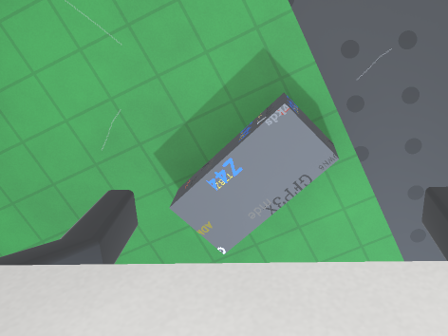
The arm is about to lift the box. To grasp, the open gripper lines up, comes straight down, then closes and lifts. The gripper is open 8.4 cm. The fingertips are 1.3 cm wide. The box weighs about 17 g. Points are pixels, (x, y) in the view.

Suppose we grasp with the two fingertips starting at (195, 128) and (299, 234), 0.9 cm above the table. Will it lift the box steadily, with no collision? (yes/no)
yes
